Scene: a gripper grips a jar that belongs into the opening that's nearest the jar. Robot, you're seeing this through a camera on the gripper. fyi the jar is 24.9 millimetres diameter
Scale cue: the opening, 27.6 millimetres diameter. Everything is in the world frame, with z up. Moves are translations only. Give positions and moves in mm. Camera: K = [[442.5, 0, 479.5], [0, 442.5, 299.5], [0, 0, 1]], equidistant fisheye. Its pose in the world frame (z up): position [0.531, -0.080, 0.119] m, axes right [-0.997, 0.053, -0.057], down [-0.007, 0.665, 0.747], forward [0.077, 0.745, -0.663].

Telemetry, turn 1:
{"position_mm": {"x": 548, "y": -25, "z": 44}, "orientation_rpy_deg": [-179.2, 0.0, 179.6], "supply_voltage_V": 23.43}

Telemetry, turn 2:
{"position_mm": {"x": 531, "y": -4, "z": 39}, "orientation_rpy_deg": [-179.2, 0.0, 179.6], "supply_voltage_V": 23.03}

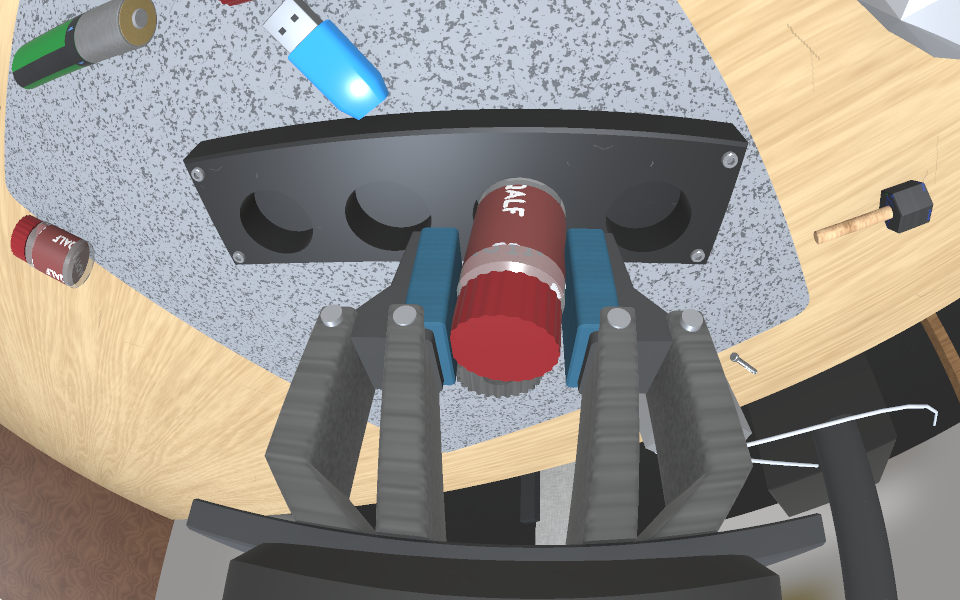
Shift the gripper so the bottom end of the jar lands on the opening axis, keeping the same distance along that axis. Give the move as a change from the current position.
{"x": 1, "y": 5, "z": 0}

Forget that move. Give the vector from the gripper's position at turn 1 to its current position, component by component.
{"x": -17, "y": 21, "z": -5}
